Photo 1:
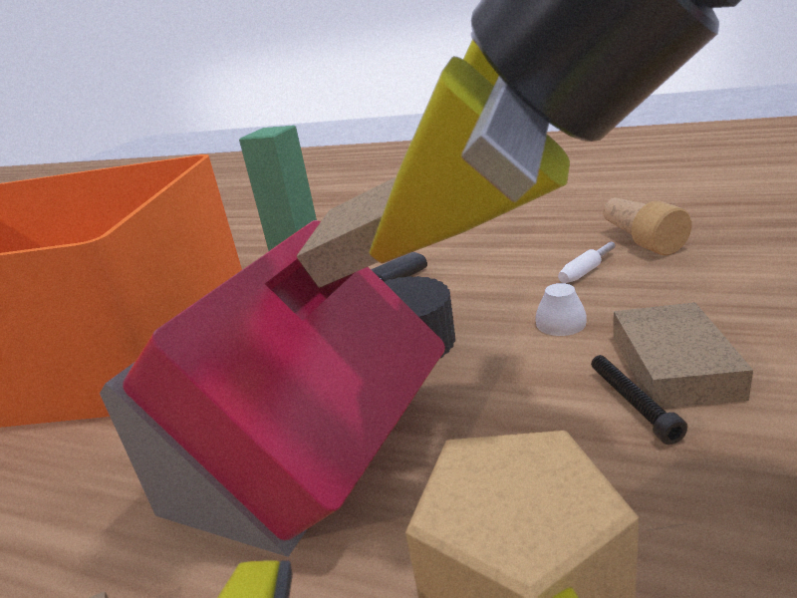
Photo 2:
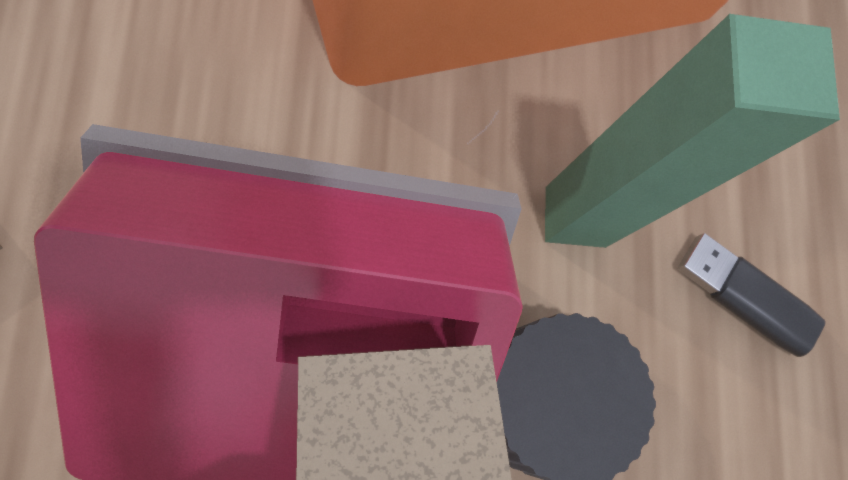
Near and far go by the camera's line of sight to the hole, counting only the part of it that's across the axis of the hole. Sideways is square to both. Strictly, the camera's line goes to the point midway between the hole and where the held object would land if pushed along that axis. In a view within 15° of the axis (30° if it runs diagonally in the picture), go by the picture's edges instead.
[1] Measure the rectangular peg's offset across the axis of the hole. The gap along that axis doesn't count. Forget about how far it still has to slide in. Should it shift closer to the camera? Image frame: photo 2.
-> No
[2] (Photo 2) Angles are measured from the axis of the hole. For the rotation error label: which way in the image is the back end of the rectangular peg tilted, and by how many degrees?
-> Right, 5°
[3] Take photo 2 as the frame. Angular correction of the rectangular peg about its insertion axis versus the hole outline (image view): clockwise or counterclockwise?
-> clockwise
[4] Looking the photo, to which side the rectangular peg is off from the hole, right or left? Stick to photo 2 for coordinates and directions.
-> Right
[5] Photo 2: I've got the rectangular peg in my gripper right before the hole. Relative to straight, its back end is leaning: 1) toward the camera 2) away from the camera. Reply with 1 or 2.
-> 2
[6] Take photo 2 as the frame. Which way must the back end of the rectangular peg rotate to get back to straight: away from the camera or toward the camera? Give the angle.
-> Toward the camera, 21°
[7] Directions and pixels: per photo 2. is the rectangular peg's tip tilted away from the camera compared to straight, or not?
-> no
